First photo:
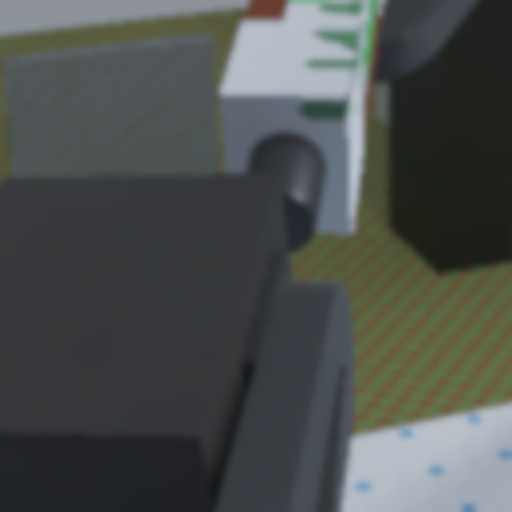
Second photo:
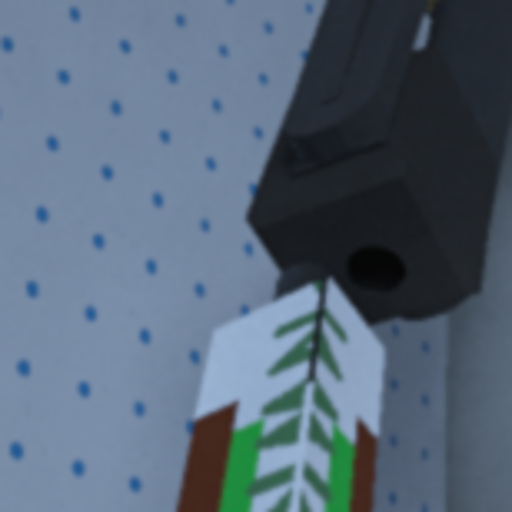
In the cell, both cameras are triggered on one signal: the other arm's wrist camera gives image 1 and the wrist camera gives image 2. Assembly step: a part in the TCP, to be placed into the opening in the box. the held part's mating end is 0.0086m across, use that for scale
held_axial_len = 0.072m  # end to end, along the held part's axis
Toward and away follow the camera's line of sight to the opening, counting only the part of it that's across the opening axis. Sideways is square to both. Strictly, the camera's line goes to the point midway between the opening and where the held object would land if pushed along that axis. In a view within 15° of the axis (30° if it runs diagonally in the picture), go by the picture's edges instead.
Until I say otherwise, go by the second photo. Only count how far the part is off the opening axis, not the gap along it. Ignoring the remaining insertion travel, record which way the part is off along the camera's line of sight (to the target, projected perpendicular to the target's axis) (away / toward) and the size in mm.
Toward, 6 mm
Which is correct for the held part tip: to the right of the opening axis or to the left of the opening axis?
Left
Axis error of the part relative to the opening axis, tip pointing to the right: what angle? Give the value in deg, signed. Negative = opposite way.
-4
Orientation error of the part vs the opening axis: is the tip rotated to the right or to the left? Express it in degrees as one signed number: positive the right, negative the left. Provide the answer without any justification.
-4
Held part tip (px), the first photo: (275, 223)
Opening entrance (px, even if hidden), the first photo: (138, 282)
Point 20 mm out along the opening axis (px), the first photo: (182, 176)
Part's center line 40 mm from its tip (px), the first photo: (314, 37)
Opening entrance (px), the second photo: (375, 270)
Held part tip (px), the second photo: (307, 286)
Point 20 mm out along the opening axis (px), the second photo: (355, 360)
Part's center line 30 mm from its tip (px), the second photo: (283, 445)
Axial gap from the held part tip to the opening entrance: 1.5 cm
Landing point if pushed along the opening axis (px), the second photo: (326, 222)
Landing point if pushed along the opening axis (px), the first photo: (250, 307)
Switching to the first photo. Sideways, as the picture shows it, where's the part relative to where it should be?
Too far right
